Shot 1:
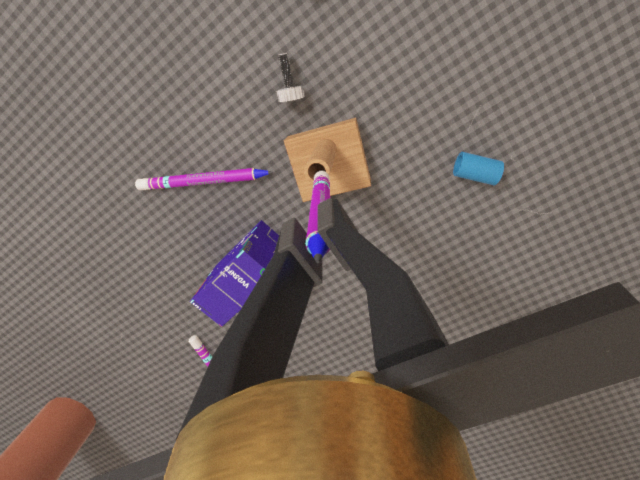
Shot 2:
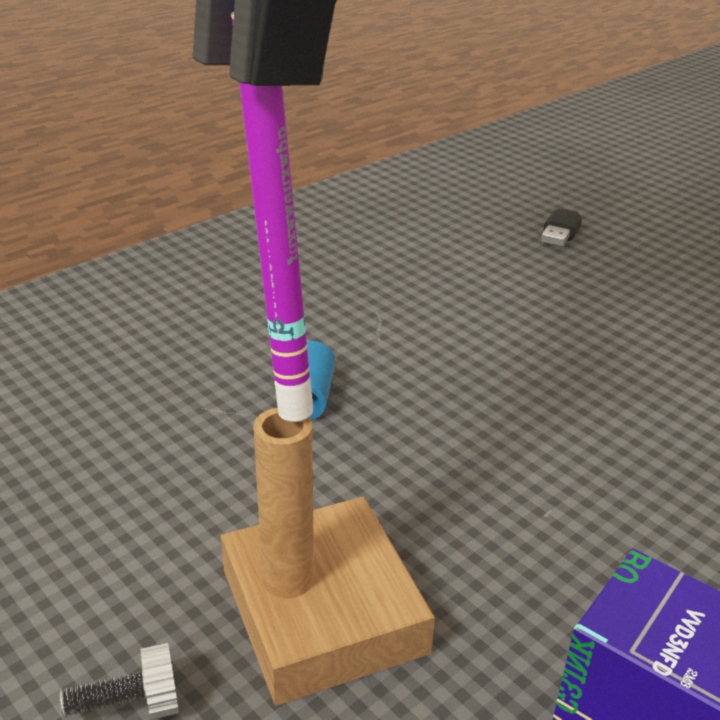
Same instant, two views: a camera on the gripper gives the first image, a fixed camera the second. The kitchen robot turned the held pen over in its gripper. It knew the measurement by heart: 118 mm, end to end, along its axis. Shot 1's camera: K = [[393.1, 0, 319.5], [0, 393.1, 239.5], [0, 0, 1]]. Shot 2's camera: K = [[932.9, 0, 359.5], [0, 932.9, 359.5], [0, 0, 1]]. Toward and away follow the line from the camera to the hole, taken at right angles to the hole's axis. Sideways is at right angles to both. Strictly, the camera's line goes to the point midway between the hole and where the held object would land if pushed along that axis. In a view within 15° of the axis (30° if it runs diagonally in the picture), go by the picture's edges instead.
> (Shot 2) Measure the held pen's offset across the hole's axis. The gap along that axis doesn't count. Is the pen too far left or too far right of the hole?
right

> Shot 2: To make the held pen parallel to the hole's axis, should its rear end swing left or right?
Right

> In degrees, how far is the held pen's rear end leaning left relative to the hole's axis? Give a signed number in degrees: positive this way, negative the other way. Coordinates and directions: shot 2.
4

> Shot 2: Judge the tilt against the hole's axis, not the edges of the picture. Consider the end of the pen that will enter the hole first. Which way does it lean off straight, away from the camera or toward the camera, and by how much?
Toward the camera, 5°

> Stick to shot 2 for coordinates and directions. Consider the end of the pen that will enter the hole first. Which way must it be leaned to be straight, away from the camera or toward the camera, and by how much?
Away from the camera, 5°

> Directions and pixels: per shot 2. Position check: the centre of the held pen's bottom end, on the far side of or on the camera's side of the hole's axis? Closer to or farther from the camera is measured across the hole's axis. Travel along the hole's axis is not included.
Far side

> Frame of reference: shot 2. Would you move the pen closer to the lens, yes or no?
Yes
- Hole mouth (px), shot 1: [316, 171]
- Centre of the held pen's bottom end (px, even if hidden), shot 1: [321, 178]
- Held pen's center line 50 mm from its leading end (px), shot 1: [320, 202]
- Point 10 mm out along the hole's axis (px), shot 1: [314, 176]
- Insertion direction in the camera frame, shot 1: [0.11, -0.43, 0.90]
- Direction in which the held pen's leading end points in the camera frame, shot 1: [0.02, -0.37, 0.93]
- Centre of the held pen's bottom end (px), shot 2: [296, 414]
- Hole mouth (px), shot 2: [282, 425]
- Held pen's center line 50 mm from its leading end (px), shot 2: [277, 241]
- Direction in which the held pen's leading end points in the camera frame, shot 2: [0.05, 0.86, 0.50]
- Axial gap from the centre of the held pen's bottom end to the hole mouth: 1.0 mm
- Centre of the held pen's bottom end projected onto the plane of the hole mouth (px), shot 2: [296, 417]
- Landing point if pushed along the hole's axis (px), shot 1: [322, 178]
